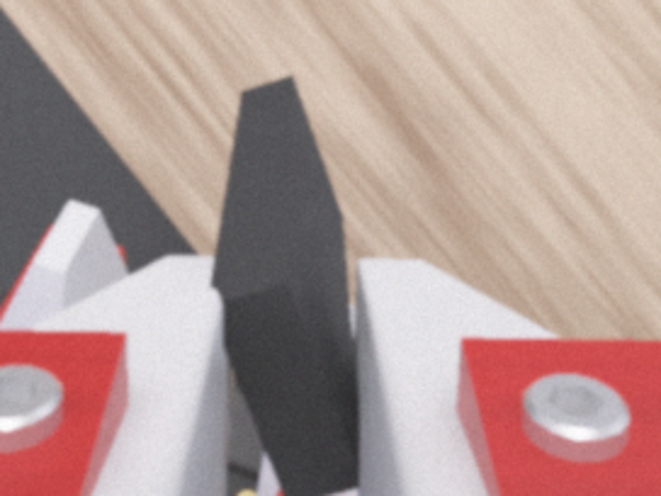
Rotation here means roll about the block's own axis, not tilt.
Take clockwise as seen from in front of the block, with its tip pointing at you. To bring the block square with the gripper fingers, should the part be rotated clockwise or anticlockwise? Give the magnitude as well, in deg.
Anticlockwise, 20°

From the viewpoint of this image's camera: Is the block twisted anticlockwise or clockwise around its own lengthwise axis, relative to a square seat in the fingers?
Anticlockwise

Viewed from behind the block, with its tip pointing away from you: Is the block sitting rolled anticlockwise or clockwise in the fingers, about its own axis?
Anticlockwise
